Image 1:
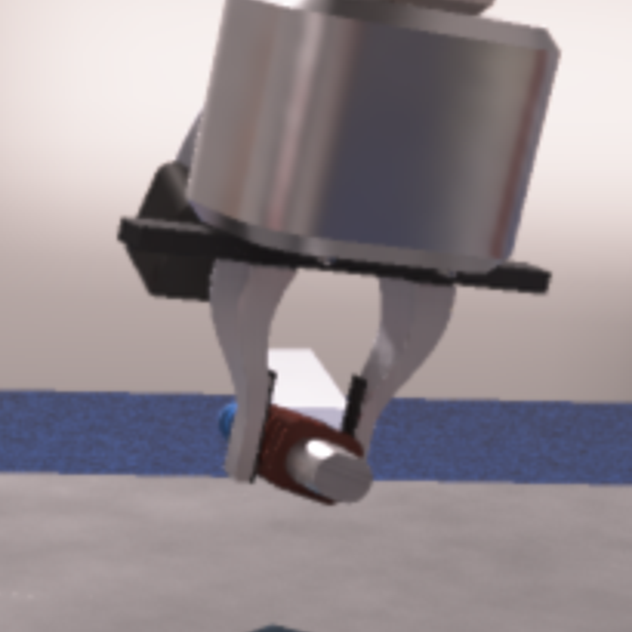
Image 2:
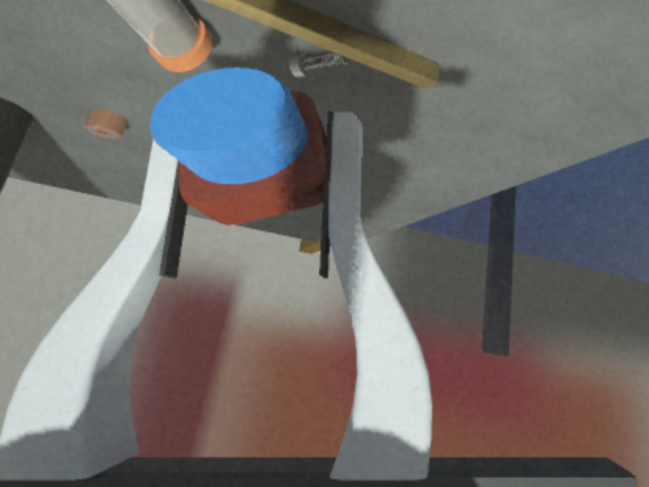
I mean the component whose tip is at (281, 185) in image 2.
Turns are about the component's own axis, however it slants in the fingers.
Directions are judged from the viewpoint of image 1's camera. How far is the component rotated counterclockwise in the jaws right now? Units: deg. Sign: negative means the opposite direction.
-13.2

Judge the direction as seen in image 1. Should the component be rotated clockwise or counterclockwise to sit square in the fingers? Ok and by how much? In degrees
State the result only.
13.2 degrees counterclockwise

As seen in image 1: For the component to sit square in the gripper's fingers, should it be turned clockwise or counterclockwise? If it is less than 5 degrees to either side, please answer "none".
counterclockwise
